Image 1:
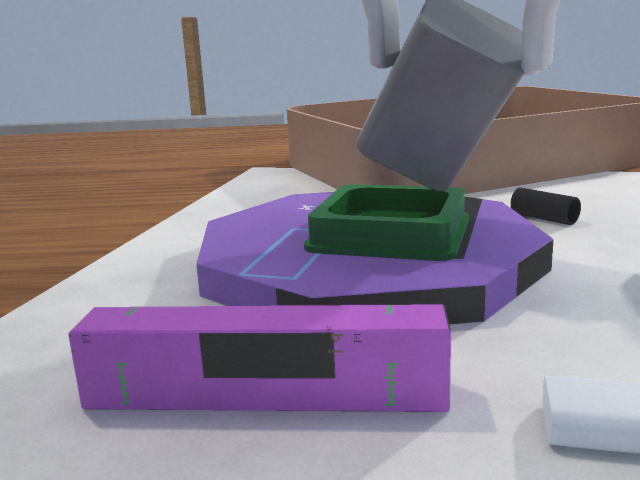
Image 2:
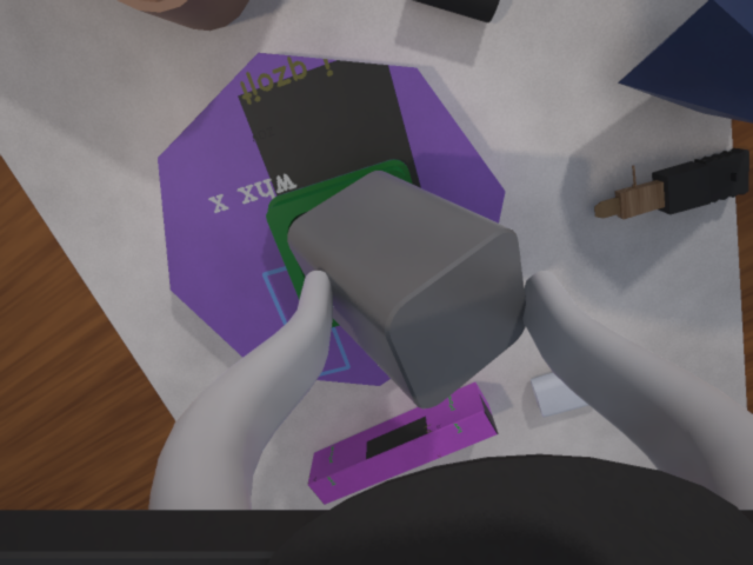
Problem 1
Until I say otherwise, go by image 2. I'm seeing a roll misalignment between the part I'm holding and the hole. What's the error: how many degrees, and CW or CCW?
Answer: 6° CCW

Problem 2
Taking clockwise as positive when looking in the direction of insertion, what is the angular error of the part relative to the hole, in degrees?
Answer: -6°

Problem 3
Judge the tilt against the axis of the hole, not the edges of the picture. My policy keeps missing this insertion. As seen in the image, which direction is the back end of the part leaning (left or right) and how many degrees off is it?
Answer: Right, 34 degrees

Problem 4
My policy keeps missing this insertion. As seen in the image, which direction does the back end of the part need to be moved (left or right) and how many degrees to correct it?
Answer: Left, 34 degrees

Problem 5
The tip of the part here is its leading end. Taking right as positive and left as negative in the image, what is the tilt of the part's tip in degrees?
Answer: -34°

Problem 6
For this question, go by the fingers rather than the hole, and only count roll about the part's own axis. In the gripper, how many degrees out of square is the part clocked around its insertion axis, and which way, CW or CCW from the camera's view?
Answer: 21° CCW

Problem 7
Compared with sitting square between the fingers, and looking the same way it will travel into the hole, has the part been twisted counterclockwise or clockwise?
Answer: counterclockwise

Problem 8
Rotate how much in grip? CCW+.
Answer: -21°

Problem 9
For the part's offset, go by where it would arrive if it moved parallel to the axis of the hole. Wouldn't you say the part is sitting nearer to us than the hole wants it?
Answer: Yes

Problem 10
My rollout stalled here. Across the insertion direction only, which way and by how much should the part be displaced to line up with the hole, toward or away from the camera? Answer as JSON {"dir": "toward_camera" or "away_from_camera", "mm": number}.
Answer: {"dir": "away_from_camera", "mm": 11}
